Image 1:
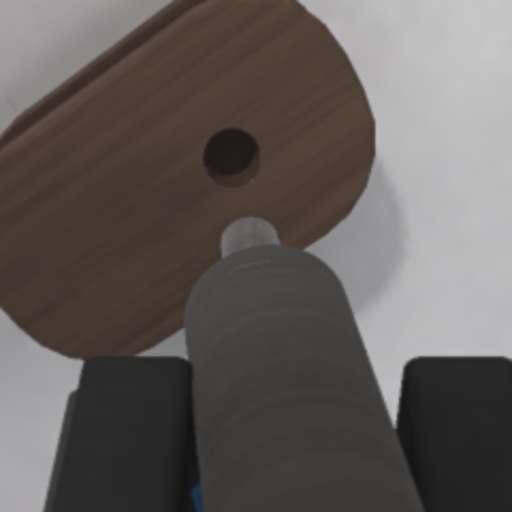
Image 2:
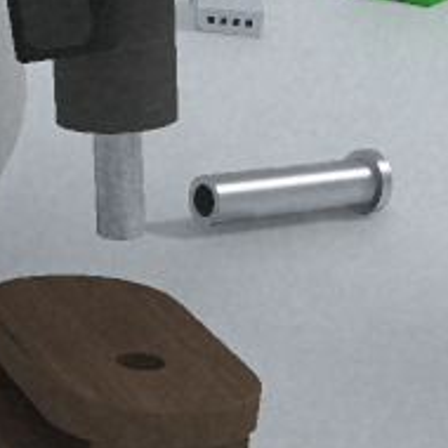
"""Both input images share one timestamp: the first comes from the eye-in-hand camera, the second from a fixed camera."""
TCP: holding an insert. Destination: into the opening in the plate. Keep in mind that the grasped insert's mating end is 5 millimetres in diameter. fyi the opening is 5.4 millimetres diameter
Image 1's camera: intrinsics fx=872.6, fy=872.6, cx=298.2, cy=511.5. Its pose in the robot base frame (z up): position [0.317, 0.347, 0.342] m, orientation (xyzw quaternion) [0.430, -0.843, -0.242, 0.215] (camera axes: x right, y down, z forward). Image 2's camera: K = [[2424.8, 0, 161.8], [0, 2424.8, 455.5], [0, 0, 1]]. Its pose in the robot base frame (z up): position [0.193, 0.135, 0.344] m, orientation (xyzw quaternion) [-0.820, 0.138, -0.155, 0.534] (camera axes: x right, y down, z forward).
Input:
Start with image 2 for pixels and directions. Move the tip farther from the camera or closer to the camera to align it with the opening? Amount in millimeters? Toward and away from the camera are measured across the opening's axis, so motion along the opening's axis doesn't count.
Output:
closer, 0.5 mm
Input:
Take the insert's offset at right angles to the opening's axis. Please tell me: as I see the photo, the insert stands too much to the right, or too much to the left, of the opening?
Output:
Too much to the left
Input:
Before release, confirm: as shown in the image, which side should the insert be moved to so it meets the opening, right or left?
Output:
Right
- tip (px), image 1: (249, 243)
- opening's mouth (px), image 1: (232, 159)
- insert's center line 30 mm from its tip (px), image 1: (303, 481)
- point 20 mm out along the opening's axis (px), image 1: (257, 230)
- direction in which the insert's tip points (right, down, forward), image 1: [-0.15, -0.70, 0.70]
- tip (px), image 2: (121, 233)
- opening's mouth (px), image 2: (139, 360)
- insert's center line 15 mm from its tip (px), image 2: (115, 90)
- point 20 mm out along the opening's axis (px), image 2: (159, 178)
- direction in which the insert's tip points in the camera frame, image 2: [0.03, 0.93, 0.36]
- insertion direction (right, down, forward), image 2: [-0.11, 0.92, 0.38]
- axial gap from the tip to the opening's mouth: 13.5 mm
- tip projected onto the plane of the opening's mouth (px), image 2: (108, 355)
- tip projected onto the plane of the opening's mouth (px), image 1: (234, 195)
